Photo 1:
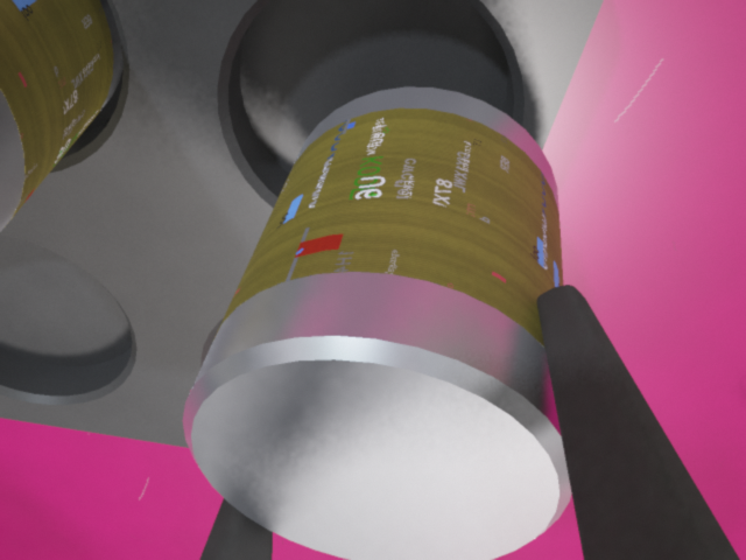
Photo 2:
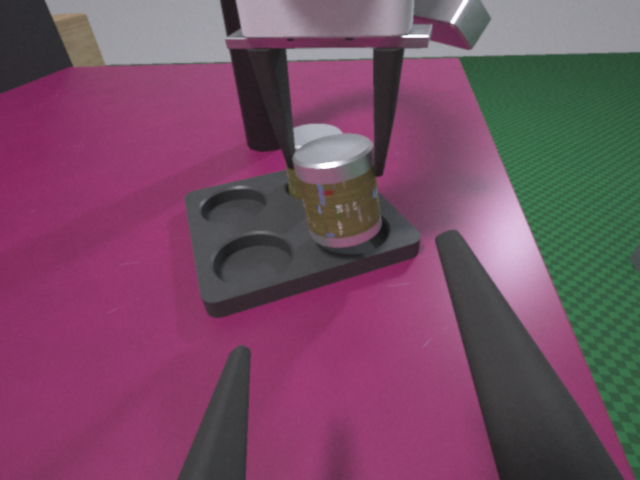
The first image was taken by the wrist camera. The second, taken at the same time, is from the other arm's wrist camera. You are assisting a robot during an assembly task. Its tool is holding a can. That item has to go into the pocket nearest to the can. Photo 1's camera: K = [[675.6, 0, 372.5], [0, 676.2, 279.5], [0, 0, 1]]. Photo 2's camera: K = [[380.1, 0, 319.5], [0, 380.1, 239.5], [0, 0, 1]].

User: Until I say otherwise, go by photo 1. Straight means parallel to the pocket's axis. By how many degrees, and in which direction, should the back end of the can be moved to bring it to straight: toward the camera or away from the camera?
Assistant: 3.9°, toward the camera
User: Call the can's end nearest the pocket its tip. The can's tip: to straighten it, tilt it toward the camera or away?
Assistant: Away, by 3.9°.
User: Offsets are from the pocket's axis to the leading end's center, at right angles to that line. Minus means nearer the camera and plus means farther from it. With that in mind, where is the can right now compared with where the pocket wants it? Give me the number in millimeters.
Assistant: +13.2 mm
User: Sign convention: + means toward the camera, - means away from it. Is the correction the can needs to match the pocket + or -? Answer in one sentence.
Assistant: The correction is +.
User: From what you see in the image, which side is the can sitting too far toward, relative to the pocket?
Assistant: The right
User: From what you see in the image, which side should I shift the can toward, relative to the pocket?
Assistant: The left
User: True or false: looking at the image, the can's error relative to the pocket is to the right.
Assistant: True
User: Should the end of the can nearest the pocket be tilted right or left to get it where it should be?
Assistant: left
